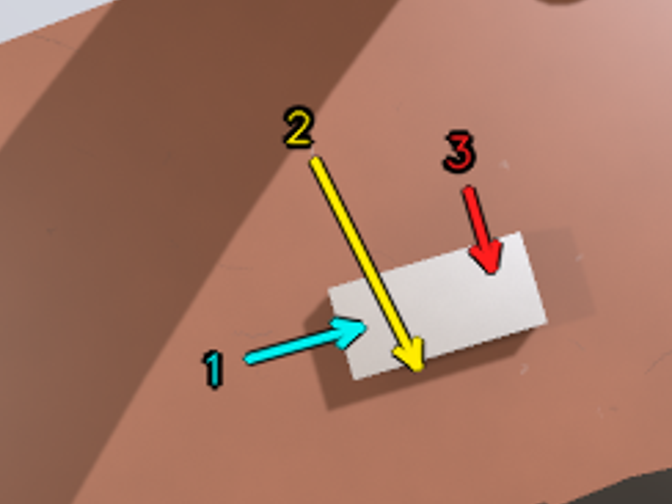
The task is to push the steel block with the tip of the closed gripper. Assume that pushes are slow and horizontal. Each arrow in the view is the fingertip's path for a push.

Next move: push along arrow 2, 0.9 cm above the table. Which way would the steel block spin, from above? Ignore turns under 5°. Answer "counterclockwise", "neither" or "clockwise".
counterclockwise
